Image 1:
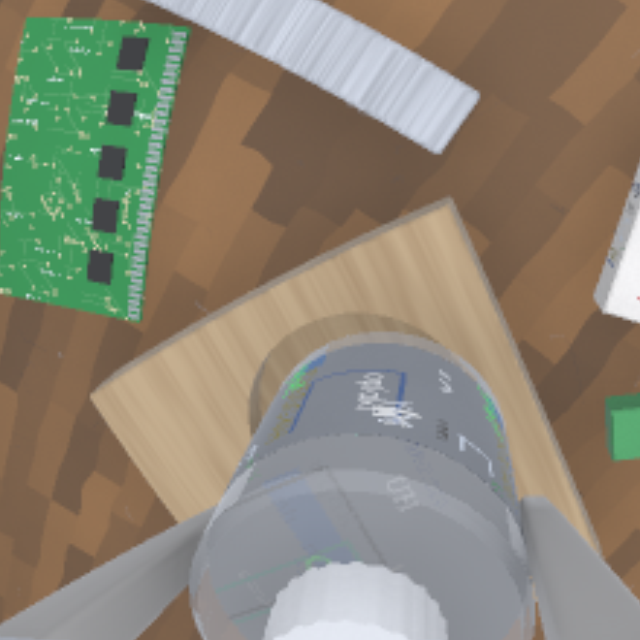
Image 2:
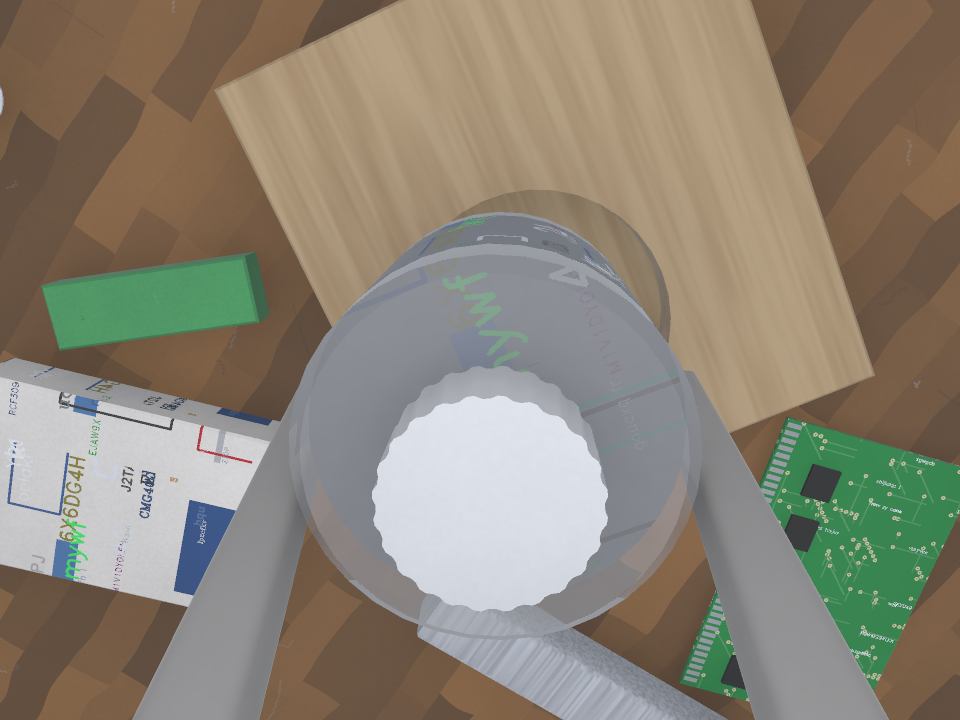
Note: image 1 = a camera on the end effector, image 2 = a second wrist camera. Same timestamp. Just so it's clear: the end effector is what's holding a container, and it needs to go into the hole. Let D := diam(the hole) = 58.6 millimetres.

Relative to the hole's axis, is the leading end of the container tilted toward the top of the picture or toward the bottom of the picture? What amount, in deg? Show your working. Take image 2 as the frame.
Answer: Leading end at (502, 346)
50 mm back along its center line: (495, 434)
If it were straight, that would be at (506, 428)
The difference has a component of 5.7 px toward the bottom of the picture
At about 6.56 px/mm, that's 5.7 / 6.56 = 0.9 mm
Its back end leans asin(0.9 / 50) = 1° that way, so its leading end points toward the top of the picture
=> Up, 1 degree

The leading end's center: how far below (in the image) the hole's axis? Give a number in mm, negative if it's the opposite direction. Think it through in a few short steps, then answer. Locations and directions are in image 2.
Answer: Leading end at (502, 346), hole at (536, 326)
Gap along the axis ≈ 11.6 mm
Pushed straight in, it lands at (501, 333)
Its miss has a component of 7.6 px toward the bottom of the picture
Scale that way ≈ 4.47 px/mm
Offset = 7.6 / 4.47 = 1.7 mm
=> +1.7

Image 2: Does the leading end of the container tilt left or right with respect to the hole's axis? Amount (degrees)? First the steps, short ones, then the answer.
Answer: Leading end at (502, 346)
50 mm back along its center line: (495, 434)
If it were straight, that would be at (506, 428)
The difference has a component of 10.9 px left
At about 6.94 px/mm, that's 10.9 / 6.94 = 1.6 mm
Its back end leans asin(1.6 / 50) = 2° that way, so its leading end points right
=> Right, 2 degrees
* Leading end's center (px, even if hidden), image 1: (386, 443)
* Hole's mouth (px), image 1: (361, 426)
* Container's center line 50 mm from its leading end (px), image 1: (364, 584)
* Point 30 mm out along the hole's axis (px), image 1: (342, 493)
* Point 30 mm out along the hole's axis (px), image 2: (544, 361)
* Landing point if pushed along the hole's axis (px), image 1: (391, 420)
